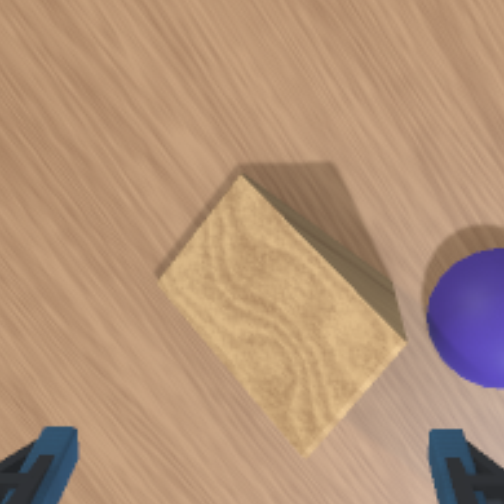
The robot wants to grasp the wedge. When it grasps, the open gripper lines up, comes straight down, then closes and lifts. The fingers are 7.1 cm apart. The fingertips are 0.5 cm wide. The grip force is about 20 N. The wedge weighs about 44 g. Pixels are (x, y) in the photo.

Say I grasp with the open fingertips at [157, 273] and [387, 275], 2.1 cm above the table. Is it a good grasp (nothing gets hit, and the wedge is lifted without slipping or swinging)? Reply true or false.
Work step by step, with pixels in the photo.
Way in: clear.
The fingers overlap it by 1.5 cm from their tips.
They meet a corner or a slope.
That's too steep for friction to hold.
Answer: false
